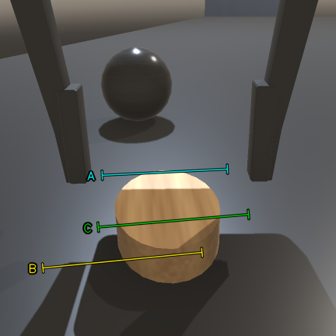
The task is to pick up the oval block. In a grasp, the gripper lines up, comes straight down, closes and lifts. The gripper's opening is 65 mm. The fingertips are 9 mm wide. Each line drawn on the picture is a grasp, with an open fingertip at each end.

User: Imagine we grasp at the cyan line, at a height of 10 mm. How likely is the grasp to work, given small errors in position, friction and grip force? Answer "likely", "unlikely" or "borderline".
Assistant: unlikely
